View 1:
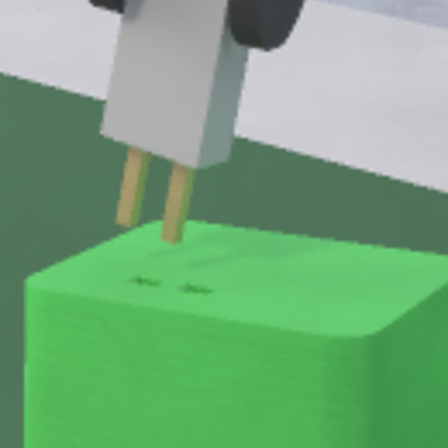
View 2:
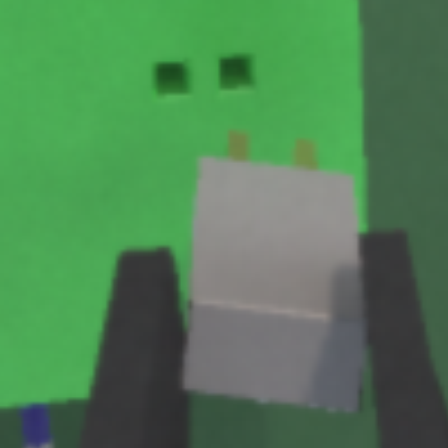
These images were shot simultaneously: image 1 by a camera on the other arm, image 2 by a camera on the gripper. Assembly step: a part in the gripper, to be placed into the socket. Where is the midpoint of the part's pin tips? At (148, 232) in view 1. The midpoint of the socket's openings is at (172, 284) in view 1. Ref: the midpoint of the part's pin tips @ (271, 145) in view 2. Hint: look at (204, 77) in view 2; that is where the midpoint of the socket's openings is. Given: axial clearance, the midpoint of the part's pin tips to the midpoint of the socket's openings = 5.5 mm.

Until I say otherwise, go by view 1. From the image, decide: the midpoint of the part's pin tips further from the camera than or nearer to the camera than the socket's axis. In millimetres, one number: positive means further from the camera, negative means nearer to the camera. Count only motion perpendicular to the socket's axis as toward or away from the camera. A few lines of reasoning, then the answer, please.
View 1: tip at (148, 232), socket at (172, 284)
View 2: tip at (271, 145), socket at (204, 77)
Let g be the gap along the axis, d the offset away from view 1's camera, and s the offset to the right in view 1
s ≈ -3.7 mm
In view 1 it looks 7.5 mm out along the axis: 0.97 g + 0.25 d = 7.5
In view 2 it looks 9.6 mm out along the axis: 0.43 g + 0.89 d + 0.16 s = 9.6
Solving: g = 5.5 mm, d = 8.8 mm
So: 8.8
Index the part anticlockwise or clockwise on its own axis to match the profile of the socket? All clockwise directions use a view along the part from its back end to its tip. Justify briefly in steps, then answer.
Across its tip, its midline runs from (120, 220) to (177, 243)
Matched to the socket, that would run from (117, 221) to (179, 242)
So it's rolled about 8° clockwise
So: Anticlockwise
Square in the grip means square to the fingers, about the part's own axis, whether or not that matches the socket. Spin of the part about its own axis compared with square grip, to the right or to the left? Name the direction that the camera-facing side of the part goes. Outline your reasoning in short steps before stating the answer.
Across its tip, its midline runs from (120, 220) to (177, 243)
Square in the fingers, that would run from (116, 222) to (180, 241)
So it's rolled about 12° to the left
So: Left
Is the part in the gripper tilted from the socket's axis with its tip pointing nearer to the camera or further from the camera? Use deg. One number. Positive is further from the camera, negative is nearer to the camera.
4
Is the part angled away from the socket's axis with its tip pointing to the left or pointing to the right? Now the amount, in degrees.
9° left
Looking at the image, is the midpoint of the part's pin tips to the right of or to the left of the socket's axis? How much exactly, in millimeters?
3.7 mm left
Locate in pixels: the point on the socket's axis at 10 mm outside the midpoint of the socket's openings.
(174, 216)
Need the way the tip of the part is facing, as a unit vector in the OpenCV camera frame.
[-0.16, 0.97, 0.18]
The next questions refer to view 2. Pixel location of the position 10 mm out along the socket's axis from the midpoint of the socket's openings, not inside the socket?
(216, 116)
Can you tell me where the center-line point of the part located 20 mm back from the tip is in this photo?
(272, 238)
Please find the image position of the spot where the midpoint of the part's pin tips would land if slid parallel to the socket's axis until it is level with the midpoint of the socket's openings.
(262, 123)
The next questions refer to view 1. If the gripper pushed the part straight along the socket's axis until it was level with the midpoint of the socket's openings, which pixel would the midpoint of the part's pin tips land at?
(147, 267)
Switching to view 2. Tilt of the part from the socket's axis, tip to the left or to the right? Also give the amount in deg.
10° right
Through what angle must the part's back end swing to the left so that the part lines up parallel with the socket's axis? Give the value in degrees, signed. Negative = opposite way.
-10
